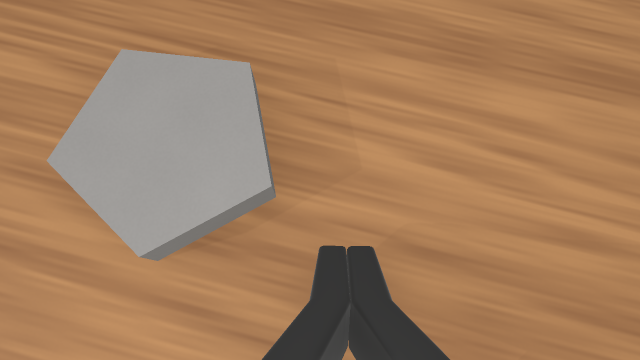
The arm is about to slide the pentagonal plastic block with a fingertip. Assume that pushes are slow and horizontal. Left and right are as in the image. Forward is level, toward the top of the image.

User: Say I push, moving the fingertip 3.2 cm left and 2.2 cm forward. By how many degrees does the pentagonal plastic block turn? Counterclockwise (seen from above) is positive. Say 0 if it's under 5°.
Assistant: 0

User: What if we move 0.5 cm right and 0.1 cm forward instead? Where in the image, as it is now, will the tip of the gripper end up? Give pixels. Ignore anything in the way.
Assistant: (363, 267)

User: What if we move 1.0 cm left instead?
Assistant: (305, 271)
